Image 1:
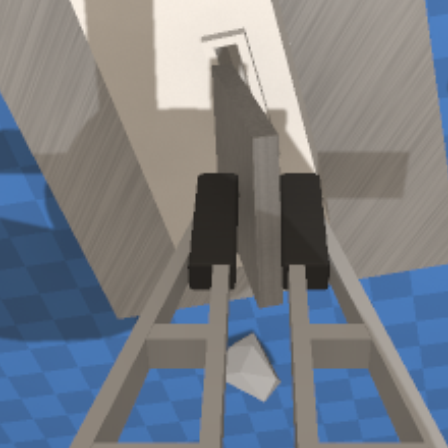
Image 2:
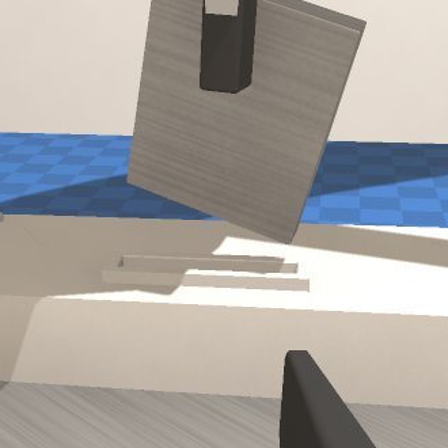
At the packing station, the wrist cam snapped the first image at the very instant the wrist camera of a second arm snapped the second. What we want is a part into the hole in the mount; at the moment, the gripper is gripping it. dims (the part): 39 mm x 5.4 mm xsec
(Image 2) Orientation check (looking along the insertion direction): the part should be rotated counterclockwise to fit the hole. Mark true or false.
True
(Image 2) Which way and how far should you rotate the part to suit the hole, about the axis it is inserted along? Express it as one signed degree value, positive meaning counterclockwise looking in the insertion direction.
+13°
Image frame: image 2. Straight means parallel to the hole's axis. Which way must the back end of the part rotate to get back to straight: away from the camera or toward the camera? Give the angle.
Away from the camera, 18°
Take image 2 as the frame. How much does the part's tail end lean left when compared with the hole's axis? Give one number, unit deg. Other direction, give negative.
-11
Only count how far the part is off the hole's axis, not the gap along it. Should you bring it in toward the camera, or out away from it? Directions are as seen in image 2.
In toward the camera
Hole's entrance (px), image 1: [243, 104]
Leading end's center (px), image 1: [225, 133]
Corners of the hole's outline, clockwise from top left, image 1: [214, 49], [236, 44], [269, 155], [249, 158]
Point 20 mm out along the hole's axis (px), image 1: [242, 151]
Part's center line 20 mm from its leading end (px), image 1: [240, 165]
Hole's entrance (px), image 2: [207, 264]
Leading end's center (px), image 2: [210, 207]
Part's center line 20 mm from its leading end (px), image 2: [228, 129]
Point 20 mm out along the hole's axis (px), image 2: [206, 176]
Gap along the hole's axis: 12 mm
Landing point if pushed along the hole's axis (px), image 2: [210, 255]
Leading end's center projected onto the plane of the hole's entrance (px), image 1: [226, 107]
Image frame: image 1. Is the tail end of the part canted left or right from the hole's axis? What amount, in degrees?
12 degrees right
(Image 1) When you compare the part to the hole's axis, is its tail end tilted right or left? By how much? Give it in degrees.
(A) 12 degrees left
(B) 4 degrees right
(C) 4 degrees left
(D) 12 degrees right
D
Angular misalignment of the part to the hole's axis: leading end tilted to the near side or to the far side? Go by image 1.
Far side
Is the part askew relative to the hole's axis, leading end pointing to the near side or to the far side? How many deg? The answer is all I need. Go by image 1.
17 degrees to the far side
